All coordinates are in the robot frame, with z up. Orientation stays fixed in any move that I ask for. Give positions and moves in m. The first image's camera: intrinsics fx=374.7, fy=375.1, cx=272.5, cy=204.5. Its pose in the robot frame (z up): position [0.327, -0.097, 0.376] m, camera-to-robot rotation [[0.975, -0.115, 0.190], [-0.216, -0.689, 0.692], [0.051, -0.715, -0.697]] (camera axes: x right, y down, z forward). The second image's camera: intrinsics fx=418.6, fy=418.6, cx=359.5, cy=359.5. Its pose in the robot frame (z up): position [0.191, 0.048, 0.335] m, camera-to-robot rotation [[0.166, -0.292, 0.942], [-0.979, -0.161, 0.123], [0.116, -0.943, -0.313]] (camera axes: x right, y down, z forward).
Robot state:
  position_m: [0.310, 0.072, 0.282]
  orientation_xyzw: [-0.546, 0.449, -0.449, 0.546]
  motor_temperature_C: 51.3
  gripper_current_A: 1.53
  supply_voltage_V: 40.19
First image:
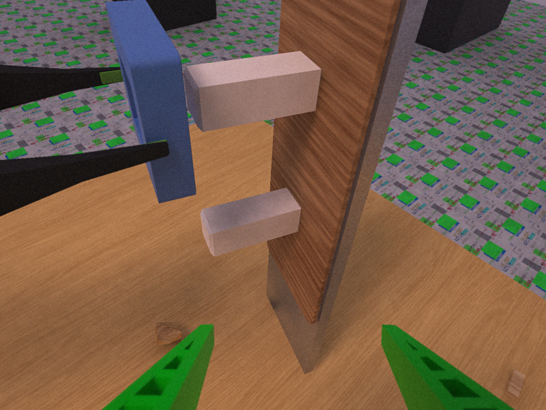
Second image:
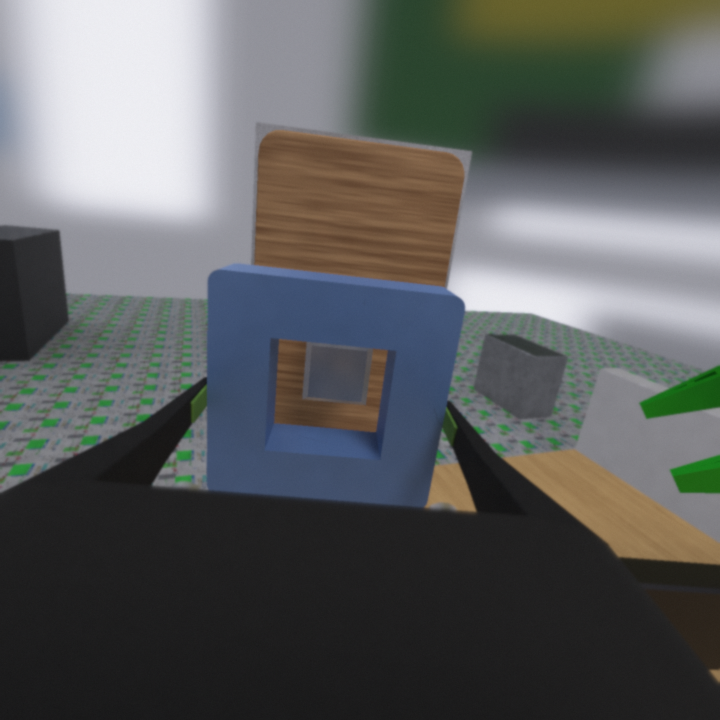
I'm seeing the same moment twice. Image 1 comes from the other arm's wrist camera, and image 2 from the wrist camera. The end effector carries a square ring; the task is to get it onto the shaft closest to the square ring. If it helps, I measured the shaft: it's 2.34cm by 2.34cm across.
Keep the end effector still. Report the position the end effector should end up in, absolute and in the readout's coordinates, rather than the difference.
[0.310, 0.072, 0.282]
